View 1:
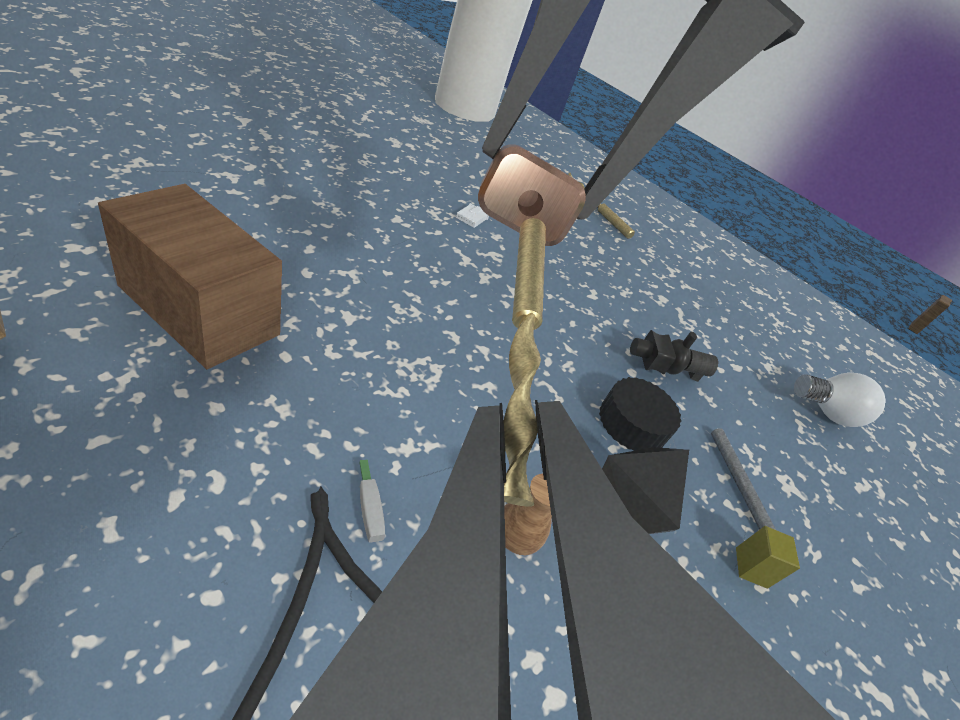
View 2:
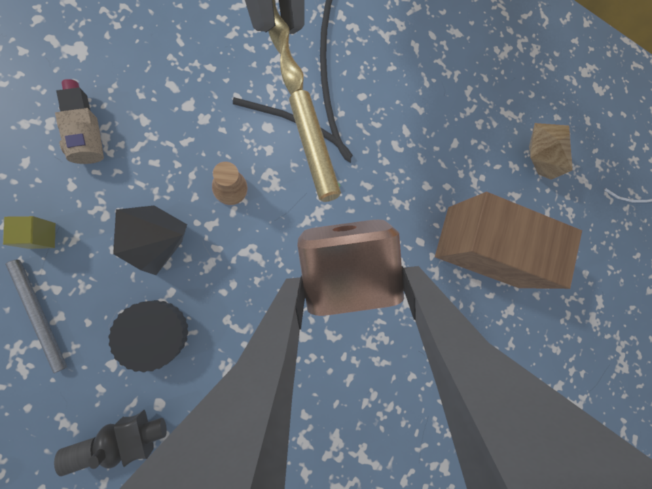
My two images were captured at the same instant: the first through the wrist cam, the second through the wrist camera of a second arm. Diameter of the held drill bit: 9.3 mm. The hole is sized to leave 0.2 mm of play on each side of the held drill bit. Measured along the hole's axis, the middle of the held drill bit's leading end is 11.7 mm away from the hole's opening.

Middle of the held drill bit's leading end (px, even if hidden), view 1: (532, 227)
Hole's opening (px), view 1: (530, 203)
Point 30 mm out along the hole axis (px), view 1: (536, 215)
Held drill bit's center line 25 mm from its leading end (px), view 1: (530, 273)
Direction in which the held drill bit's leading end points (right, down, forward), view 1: [0.10, -0.77, 0.63]
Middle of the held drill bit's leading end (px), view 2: (330, 198)
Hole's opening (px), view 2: (344, 228)
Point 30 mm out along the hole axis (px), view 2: (335, 149)
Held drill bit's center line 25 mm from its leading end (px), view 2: (313, 142)
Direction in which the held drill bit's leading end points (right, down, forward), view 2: [0.28, 0.94, -0.20]
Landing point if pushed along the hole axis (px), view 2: (334, 226)
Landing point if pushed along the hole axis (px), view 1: (530, 222)

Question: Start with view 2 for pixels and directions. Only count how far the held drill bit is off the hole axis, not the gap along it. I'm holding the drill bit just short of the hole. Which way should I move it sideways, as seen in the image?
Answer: Right.

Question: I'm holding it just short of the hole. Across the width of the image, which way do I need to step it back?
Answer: To the right.

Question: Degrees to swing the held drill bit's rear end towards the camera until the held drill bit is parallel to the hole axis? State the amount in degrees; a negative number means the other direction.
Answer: 25

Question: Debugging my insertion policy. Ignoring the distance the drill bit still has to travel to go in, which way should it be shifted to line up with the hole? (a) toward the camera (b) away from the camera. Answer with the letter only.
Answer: a

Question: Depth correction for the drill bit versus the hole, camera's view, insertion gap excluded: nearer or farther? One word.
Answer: nearer
